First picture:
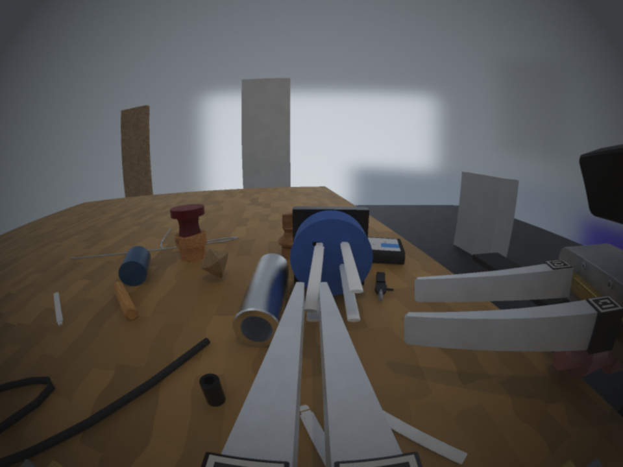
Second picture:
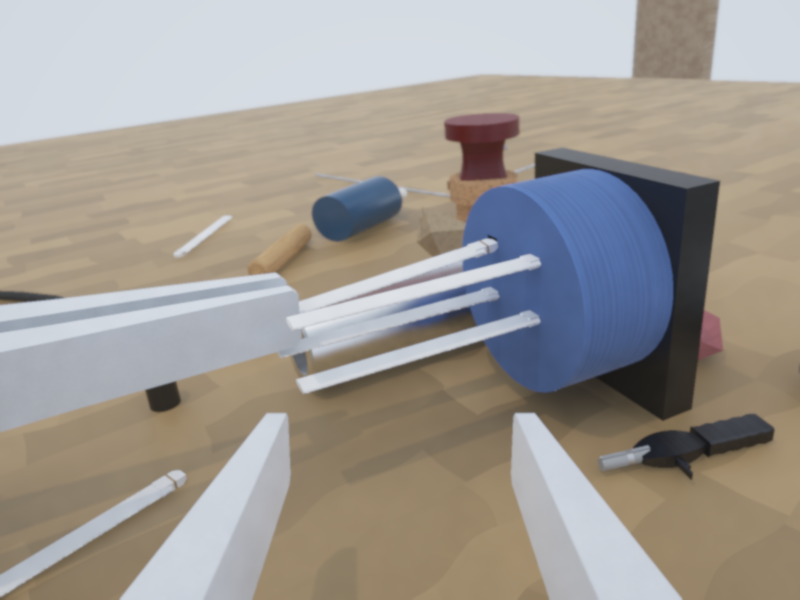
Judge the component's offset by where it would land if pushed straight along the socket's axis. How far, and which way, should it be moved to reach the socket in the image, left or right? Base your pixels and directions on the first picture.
3 mm left

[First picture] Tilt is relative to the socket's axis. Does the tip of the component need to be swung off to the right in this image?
No.

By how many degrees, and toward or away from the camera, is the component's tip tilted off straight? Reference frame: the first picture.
6 degrees, toward the camera.

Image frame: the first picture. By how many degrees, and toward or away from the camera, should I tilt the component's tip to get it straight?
6 degrees, away from the camera.

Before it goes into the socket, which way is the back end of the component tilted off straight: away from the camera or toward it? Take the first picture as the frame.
The back end is tilted 6° away from the camera.
